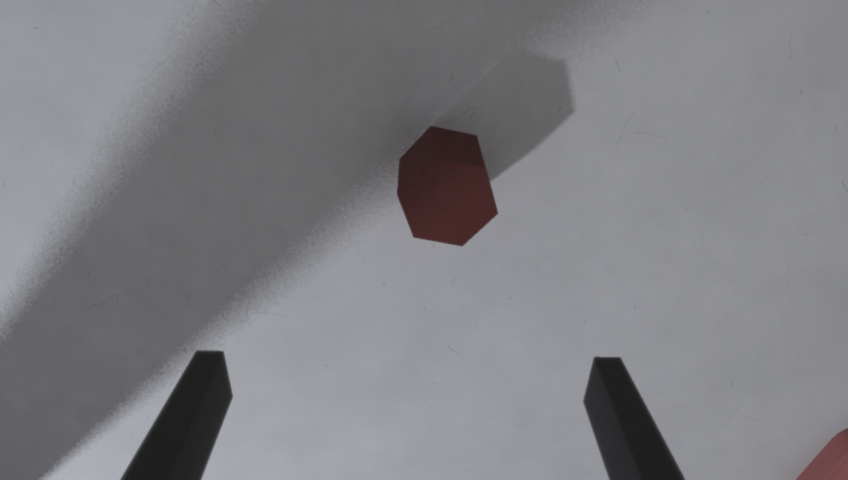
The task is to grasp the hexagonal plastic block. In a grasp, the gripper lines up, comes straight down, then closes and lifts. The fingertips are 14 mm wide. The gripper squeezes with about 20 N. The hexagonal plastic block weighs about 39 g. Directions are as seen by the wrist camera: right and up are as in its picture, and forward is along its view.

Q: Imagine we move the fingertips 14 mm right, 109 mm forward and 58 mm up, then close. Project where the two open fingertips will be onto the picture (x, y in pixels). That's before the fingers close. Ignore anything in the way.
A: [352, 173] and [545, 178]

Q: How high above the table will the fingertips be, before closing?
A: 24 mm

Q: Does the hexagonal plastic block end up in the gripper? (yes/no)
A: yes
